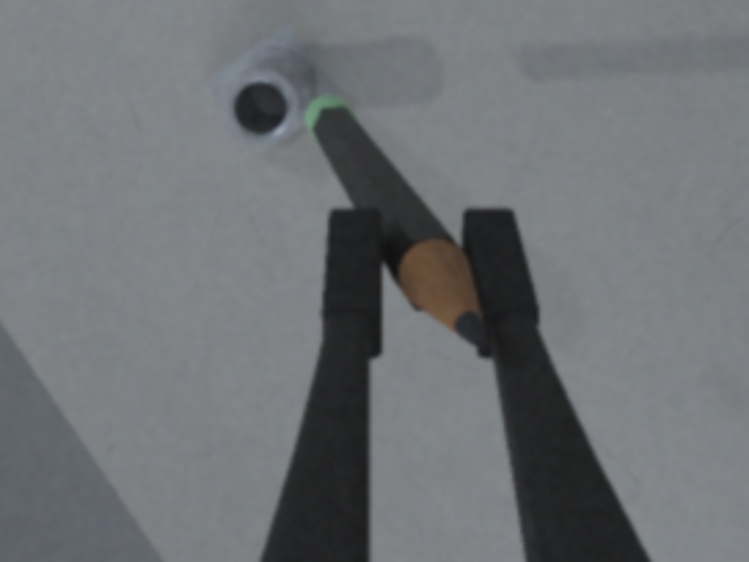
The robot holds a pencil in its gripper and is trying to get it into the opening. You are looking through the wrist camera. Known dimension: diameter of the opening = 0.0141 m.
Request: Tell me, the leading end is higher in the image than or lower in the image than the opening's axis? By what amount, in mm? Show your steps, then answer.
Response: Leading end at (327, 116), opening at (260, 108)
Gap along the axis ≈ 21.2 mm
Pushed straight in, it lands at (330, 105)
Its miss has a component of 3.6 px up in the image
Scale that way ≈ 3.8 px/mm
Offset = 3.6 / 3.8 = 0.9 mm
Answer: Higher, 0.9 mm
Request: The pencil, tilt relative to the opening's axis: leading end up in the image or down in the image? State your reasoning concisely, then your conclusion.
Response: Leading end at (327, 116)
50 mm back along its center line: (356, 160)
If it were straight, that would be at (317, 153)
The difference has a component of 7.6 px down in the image
At about 5.1 px/mm, that's 7.6 / 5.1 = 1.5 mm
Its tail end leans asin(1.5 / 50) = 2° that way, so its leading end points up in the image
Answer: Up
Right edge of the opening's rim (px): (286, 108)
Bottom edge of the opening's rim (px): (260, 135)
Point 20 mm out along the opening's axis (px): (251, 119)
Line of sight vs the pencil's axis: 12°
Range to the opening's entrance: 27.1 cm
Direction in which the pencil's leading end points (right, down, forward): [-0.16, -0.18, 0.97]
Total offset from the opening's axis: 18.5 mm
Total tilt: 9°
